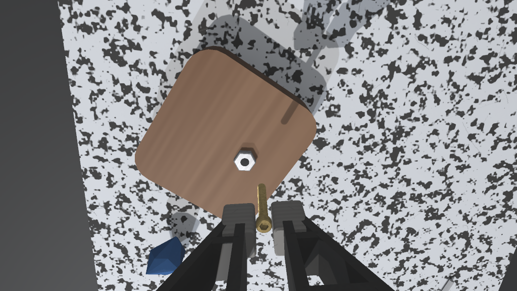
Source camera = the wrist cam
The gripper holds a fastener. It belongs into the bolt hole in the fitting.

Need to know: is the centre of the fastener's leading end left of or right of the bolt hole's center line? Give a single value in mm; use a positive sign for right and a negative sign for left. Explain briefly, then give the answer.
Tip at (261, 186), bolt hole at (244, 162)
Gap along the axis ≈ 22.8 mm
Pushed straight in, it lands at (259, 161)
Its miss has a component of 14.7 px right
Scale that way ≈ 2.36 px/mm
Offset = 14.7 / 2.36 = 6.2 mm
So: 6.2
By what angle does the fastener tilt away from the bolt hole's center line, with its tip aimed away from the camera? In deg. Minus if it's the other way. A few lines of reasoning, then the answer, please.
If it were straight, the fastener would be seen about 28° from end-on
It's seen about 25° from end-on
Its rear end leans 28 - 25 = 3° closer to the camera, so its tip points farther from the camera
So: 3
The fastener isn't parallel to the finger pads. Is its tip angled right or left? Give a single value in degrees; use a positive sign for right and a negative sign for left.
0
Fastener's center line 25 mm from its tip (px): (263, 224)
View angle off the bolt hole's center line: 24 deg
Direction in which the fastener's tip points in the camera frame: [-0.02, -0.31, 0.95]
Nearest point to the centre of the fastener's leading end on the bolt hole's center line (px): (244, 187)
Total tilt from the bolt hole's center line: 3 deg
